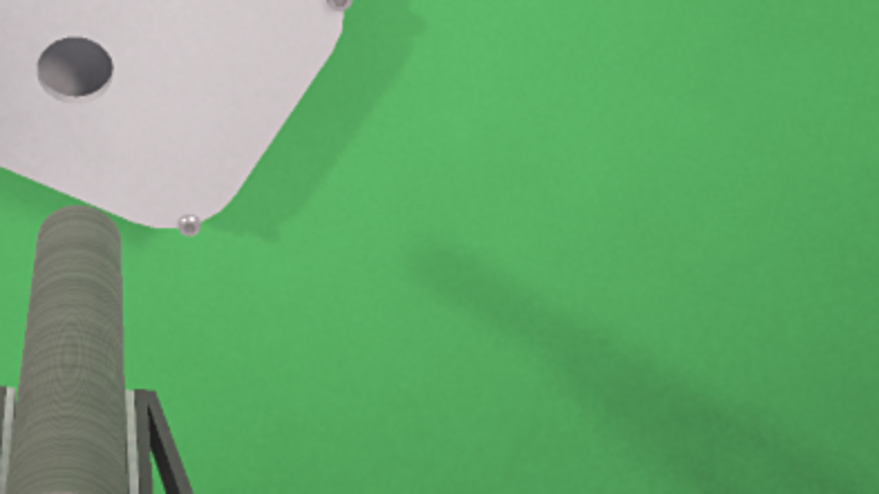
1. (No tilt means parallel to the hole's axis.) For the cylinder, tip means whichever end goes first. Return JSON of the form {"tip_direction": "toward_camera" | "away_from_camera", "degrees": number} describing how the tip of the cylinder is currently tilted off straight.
{"tip_direction": "away_from_camera", "degrees": 8}

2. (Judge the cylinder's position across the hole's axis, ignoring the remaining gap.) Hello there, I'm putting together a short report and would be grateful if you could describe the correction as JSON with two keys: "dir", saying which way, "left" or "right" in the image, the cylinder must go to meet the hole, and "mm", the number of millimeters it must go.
{"dir": "left", "mm": 1.8}

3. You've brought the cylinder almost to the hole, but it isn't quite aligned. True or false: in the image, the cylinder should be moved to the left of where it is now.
True
